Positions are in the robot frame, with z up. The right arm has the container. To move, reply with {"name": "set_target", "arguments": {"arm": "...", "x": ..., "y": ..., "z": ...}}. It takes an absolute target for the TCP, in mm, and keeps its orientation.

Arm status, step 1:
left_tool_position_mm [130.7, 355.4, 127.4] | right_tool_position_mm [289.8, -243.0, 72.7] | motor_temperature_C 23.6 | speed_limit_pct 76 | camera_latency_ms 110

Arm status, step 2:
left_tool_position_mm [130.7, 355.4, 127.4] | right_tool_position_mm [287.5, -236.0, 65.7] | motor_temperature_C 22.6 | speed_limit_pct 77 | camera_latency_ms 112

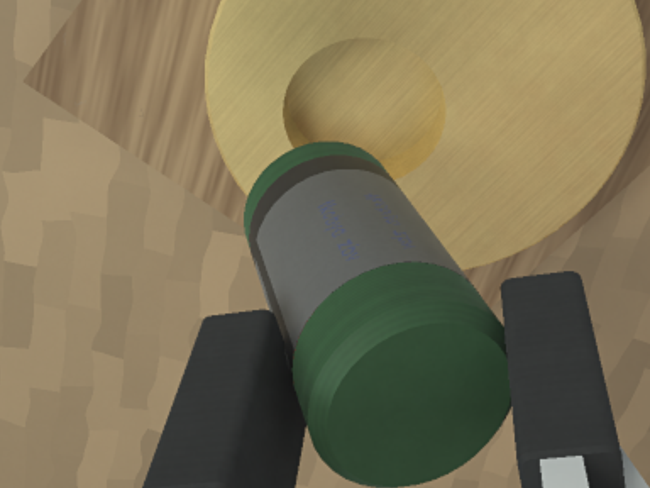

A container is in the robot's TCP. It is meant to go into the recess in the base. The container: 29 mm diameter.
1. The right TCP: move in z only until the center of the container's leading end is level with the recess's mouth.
{"name": "set_target", "arguments": {"arm": "right", "x": 287.5, "y": -236.0, "z": 28.8}}

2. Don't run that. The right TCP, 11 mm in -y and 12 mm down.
{"name": "set_target", "arguments": {"arm": "right", "x": 287.5, "y": -247.0, "z": 53.7}}

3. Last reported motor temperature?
22.6 C
